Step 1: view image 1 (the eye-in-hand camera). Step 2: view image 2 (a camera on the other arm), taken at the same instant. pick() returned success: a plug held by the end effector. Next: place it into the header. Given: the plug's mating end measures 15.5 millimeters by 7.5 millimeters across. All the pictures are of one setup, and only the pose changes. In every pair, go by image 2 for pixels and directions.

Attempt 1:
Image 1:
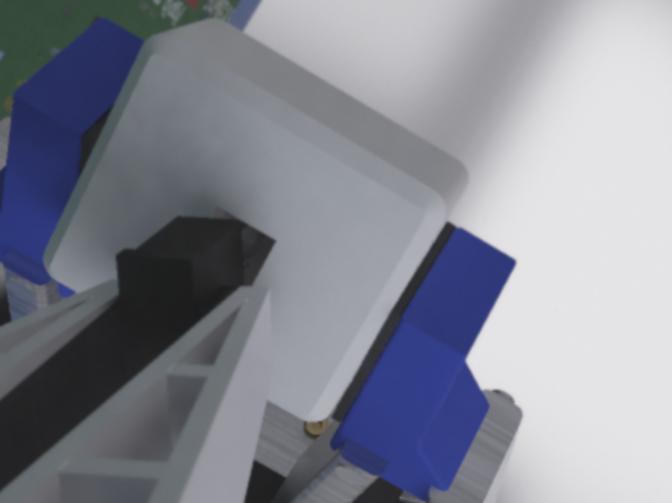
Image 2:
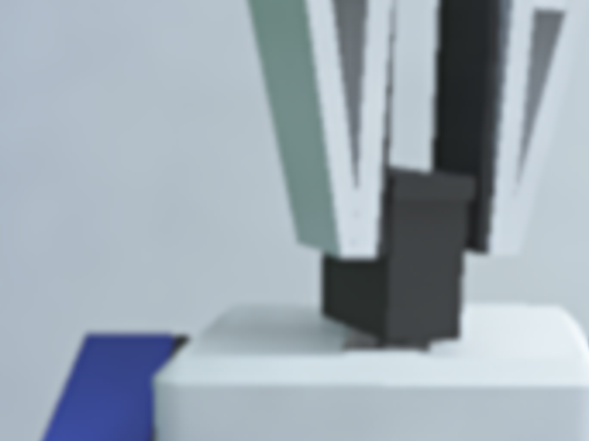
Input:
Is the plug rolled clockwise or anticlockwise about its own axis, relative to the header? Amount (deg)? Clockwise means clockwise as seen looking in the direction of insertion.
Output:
anticlockwise, 28°
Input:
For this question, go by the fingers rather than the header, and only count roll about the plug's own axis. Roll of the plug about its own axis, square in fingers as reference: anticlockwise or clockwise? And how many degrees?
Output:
0°
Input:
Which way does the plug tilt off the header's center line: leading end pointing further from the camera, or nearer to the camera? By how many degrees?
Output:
0°
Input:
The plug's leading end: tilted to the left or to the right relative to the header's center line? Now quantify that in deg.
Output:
left, 2°
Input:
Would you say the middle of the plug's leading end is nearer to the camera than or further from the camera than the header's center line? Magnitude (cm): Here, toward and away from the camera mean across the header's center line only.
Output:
0.0 cm
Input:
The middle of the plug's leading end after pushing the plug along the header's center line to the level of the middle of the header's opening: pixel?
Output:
(387, 336)
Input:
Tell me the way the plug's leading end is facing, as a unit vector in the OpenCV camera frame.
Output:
[-0.05, 0.97, 0.23]

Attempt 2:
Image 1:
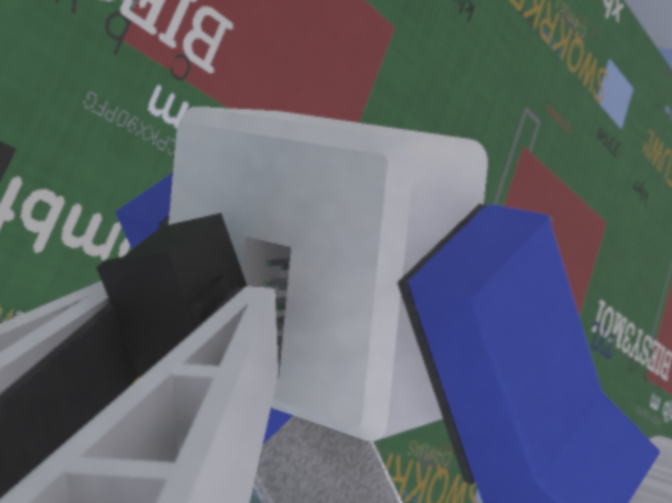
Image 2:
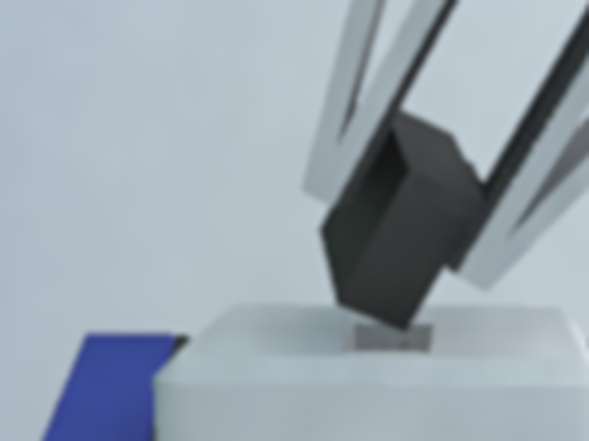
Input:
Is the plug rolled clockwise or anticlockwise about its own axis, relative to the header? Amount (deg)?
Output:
anticlockwise, 16°
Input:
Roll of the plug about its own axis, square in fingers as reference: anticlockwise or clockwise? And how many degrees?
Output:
anticlockwise, 16°
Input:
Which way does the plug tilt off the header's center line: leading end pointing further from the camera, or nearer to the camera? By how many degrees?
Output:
further, 17°
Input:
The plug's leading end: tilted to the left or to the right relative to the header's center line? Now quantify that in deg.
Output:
left, 28°
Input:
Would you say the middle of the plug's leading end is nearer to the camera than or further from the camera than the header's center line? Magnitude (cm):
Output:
further, 0.4 cm
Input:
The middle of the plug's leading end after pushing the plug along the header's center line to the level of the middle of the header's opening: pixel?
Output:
(360, 330)
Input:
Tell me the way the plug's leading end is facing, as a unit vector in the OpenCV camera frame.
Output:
[-0.49, 0.77, 0.41]
